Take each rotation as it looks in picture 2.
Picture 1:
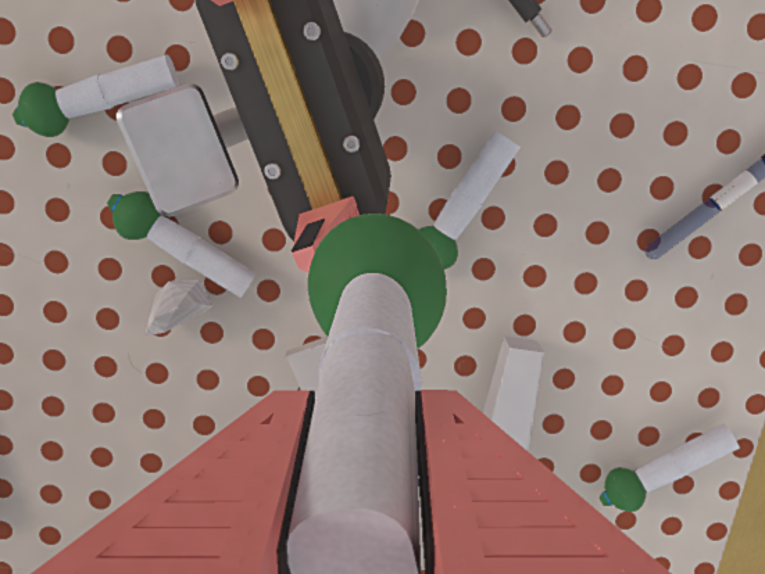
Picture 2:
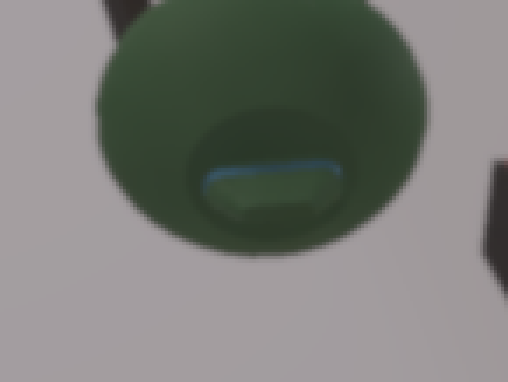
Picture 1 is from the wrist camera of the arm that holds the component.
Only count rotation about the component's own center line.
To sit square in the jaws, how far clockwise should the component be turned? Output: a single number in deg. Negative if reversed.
-10
